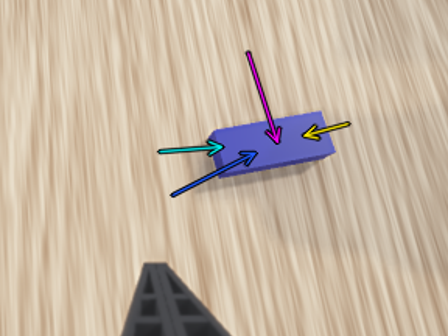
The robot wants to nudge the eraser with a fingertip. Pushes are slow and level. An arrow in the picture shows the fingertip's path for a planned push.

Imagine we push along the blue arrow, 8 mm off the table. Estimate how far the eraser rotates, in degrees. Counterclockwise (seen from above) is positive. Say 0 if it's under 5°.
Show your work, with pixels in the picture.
The push goes from (172, 195) to (254, 153).
In the picture, it goes mostly right.
The center of mass is at (269, 144).
The push's line passes through the center of mass.
Pushing right, through the center of mass, slides it with almost no turn.
Answer: 0
